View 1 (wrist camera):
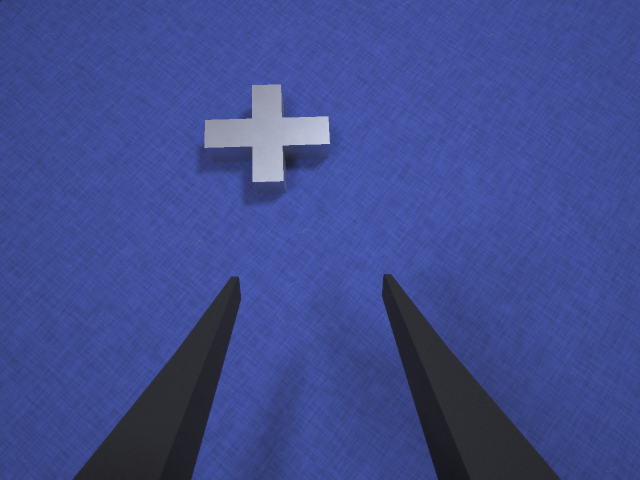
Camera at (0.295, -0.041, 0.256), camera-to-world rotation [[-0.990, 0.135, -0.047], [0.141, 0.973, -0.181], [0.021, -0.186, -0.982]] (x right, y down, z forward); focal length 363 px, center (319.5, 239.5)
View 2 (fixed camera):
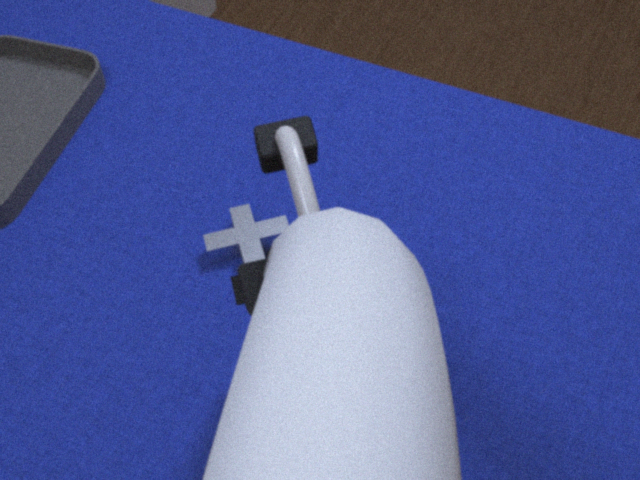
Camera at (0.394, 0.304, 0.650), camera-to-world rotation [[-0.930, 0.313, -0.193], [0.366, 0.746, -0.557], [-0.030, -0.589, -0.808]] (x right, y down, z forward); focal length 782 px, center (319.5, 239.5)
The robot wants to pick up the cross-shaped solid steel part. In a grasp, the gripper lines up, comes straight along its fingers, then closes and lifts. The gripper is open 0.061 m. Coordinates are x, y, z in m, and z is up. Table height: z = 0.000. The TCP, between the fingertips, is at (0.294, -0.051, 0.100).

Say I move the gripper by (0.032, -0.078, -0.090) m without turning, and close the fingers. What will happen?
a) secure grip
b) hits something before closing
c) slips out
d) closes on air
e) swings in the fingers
c
